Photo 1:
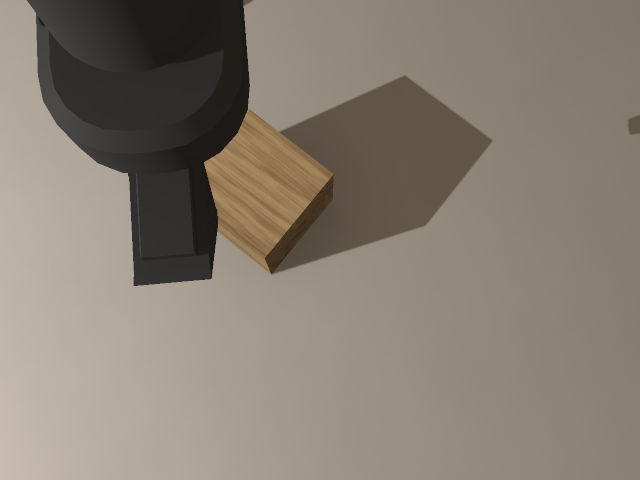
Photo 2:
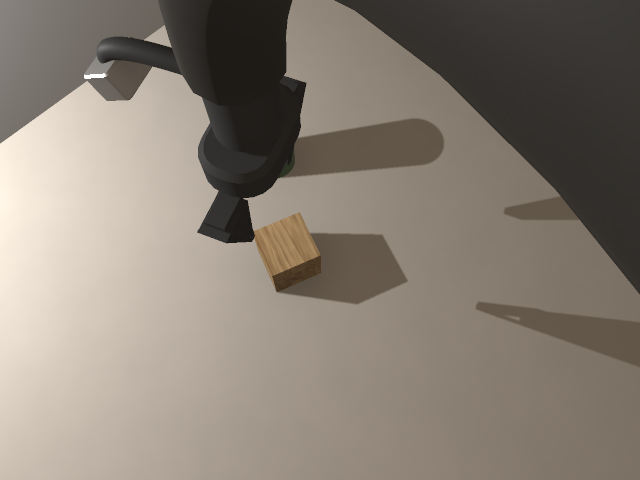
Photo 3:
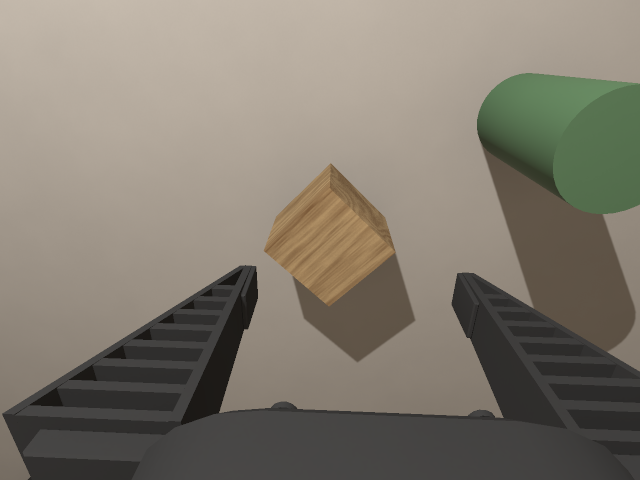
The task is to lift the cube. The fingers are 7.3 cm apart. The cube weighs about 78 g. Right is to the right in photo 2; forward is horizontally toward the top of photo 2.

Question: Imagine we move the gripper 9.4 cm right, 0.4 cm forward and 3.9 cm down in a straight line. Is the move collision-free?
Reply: Yes
